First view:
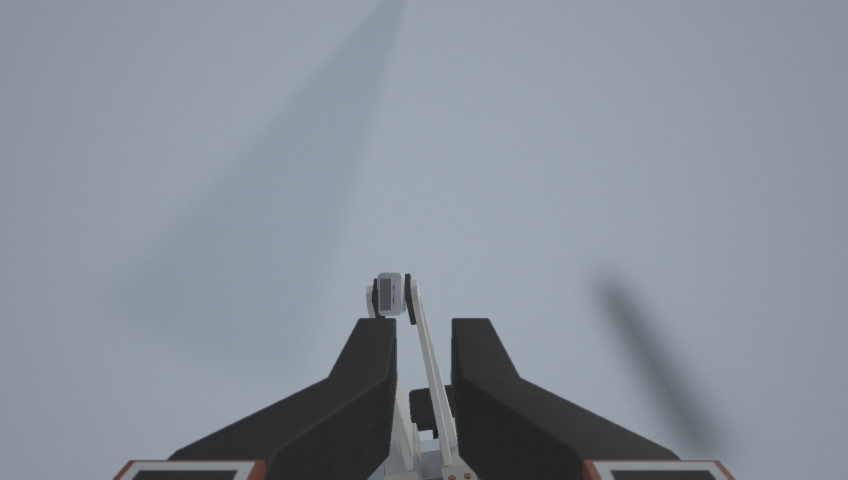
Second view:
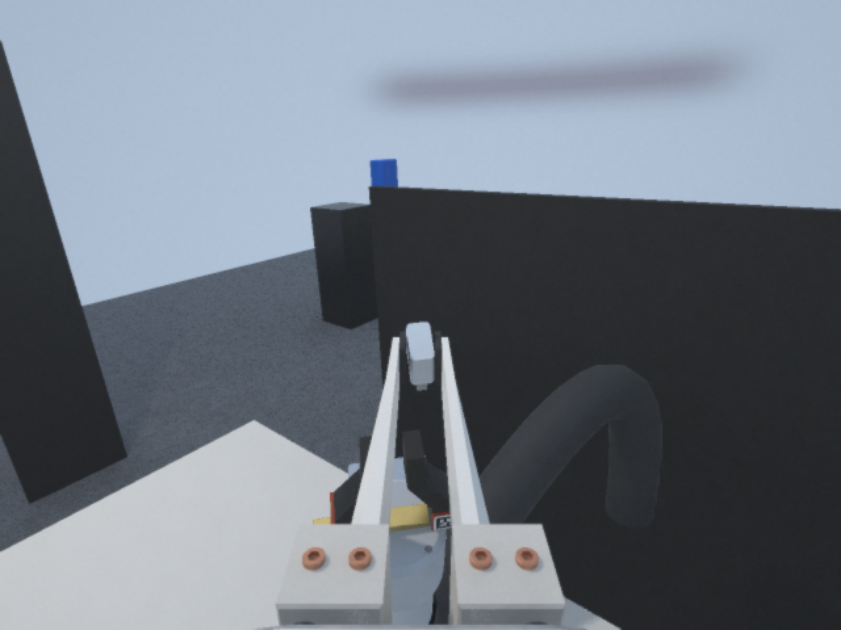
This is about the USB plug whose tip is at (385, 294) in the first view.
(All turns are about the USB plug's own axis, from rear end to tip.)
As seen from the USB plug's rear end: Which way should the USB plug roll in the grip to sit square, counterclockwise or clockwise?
Clockwise
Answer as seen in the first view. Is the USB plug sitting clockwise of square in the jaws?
Yes
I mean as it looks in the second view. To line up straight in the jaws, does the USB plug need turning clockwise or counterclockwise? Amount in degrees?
Clockwise, 7.5°
